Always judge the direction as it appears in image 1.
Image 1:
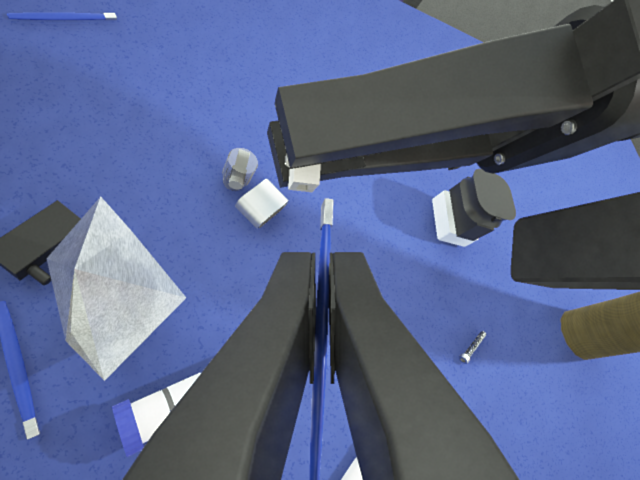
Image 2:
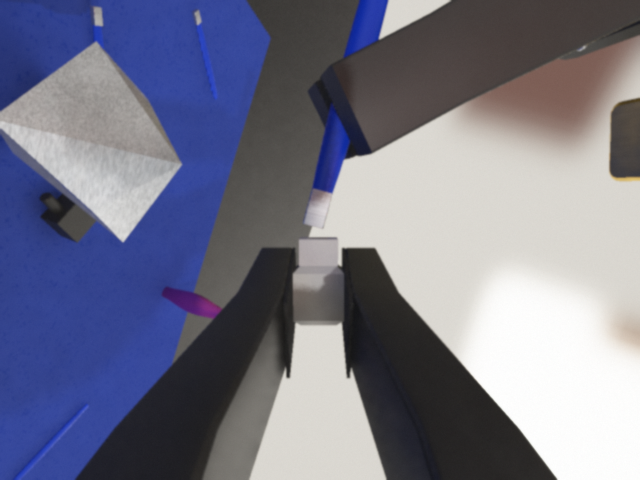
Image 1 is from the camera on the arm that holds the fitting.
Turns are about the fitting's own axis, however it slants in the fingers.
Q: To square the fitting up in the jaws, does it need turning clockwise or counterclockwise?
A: Counterclockwise
